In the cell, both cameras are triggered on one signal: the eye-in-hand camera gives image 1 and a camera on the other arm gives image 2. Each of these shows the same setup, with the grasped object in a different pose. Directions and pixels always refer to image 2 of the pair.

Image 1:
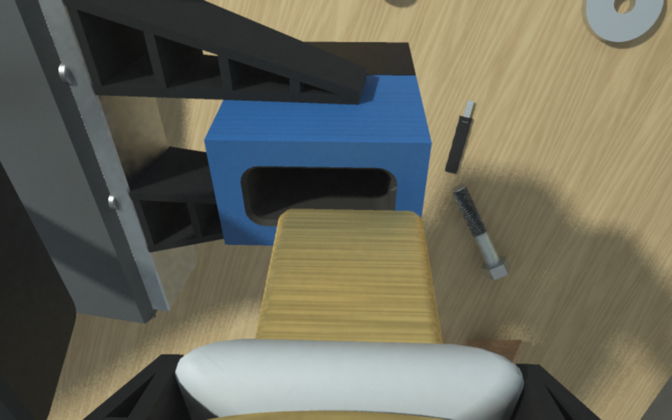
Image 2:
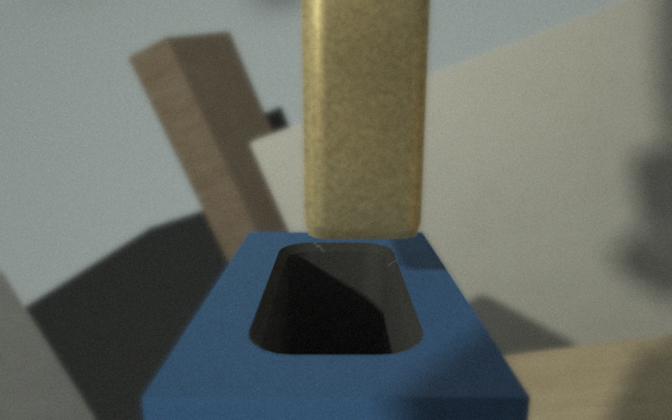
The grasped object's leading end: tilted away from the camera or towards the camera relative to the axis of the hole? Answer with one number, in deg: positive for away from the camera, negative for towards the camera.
0

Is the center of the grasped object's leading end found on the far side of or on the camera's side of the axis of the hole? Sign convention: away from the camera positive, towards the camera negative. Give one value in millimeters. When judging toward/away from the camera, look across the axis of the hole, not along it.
6

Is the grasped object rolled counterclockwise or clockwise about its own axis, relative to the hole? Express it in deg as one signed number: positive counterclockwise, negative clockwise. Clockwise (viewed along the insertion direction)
0

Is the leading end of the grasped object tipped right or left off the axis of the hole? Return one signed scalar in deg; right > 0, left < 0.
0

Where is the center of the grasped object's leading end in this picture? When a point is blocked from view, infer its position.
(357, 209)

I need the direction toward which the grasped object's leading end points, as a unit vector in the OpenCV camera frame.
[0.00, 0.97, 0.22]

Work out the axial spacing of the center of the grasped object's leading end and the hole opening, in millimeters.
7 mm

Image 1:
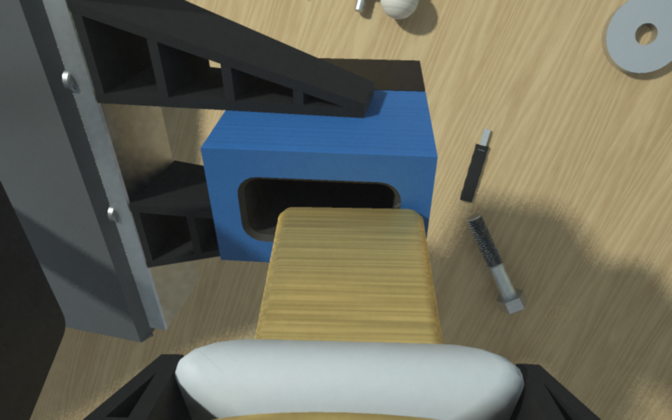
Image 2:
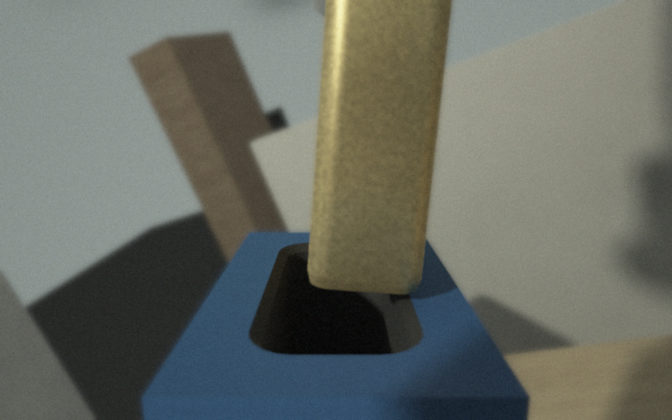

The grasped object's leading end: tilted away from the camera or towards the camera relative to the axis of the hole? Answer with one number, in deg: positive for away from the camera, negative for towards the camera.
-3

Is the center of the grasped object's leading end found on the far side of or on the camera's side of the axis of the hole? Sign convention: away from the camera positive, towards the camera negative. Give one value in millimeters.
6

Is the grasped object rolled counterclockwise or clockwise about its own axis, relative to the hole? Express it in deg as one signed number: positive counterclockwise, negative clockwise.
0

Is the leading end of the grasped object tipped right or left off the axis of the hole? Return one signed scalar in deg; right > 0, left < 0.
-4

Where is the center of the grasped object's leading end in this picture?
(358, 255)

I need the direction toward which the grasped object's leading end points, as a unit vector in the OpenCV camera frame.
[-0.08, 0.98, 0.18]

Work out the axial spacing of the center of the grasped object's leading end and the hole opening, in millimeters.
1 mm

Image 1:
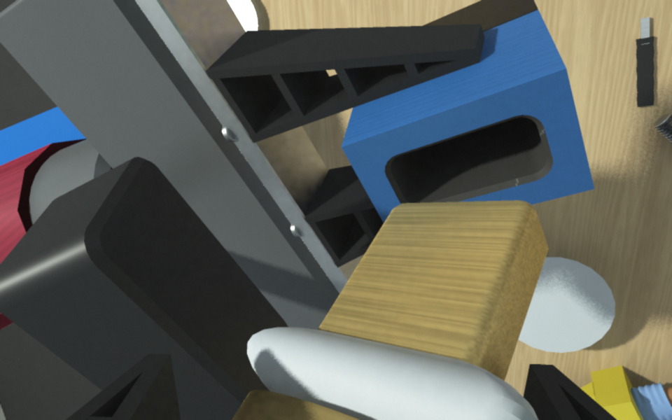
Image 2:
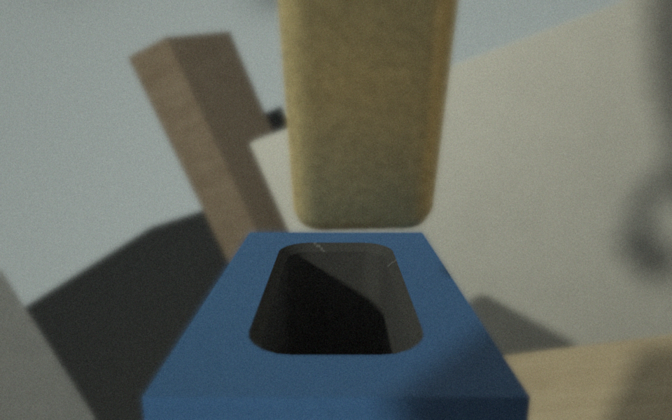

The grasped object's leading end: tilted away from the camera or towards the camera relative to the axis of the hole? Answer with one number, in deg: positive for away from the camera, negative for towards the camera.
22

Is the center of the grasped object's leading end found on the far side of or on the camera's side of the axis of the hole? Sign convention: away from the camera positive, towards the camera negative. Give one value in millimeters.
-1

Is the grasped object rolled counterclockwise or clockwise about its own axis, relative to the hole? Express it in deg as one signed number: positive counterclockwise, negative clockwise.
1

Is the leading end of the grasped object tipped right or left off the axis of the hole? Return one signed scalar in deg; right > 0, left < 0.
0

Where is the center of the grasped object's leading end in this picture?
(355, 153)

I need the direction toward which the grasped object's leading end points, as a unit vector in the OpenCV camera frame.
[0.01, 0.82, 0.57]

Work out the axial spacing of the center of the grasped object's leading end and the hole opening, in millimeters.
14 mm
